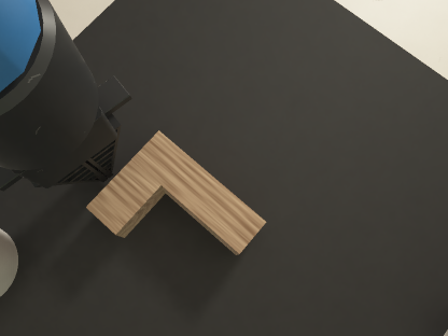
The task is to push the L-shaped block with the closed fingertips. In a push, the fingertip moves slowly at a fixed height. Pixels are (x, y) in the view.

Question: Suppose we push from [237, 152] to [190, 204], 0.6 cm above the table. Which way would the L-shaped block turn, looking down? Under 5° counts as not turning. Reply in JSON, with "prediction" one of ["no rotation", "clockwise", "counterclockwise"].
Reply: {"prediction": "clockwise"}
